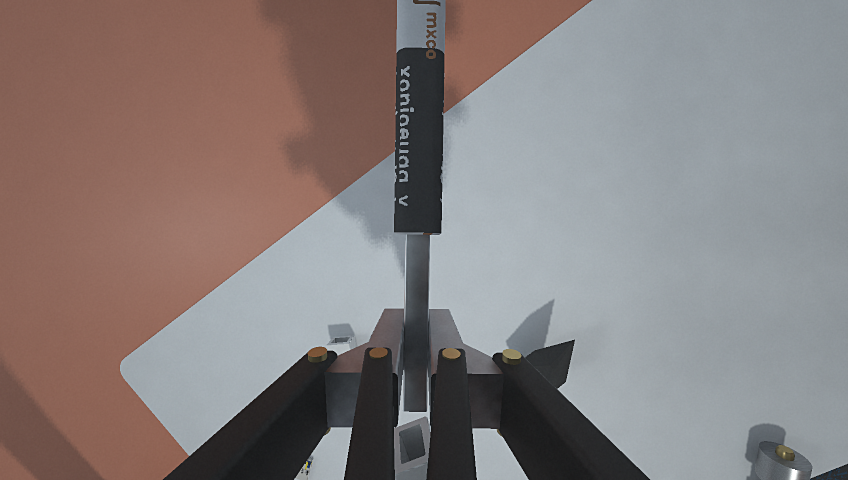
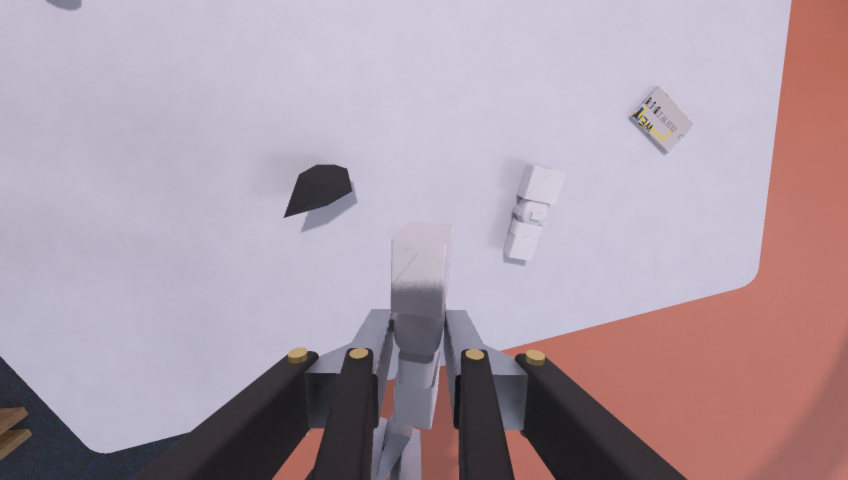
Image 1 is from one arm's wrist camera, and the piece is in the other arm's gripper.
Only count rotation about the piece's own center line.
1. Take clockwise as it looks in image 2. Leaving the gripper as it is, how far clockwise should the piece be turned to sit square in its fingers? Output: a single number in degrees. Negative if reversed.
-10
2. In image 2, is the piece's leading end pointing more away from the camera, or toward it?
away
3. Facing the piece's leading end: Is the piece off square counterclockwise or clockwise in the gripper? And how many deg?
10° counterclockwise
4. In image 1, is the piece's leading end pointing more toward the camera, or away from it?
toward
